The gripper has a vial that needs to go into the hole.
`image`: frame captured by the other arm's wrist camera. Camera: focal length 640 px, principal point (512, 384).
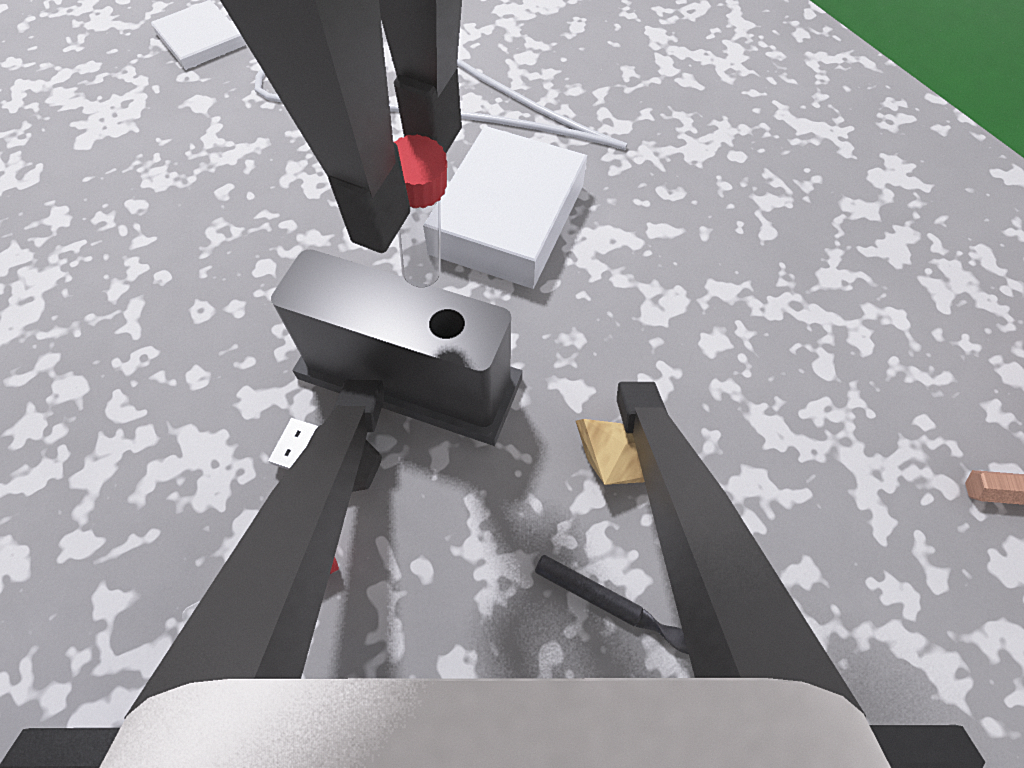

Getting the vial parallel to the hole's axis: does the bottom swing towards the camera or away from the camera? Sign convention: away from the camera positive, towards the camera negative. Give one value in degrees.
-7

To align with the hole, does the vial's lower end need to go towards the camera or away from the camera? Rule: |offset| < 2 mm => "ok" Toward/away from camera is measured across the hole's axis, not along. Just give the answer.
ok

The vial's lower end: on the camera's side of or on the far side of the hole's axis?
Far side

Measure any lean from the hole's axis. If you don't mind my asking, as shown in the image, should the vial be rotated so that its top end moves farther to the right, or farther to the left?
Its top end should move 4° farther to the left.

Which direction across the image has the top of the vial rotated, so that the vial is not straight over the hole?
Right
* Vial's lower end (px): (421, 272)
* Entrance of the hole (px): (446, 323)
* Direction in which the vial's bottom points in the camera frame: [-0.10, 0.37, 0.92]
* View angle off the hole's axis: 34 degrees
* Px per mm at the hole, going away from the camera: 3.2
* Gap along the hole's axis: 20.3 mm
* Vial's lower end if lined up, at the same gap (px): (439, 274)
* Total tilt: 9 degrees
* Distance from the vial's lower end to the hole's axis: 4.3 mm
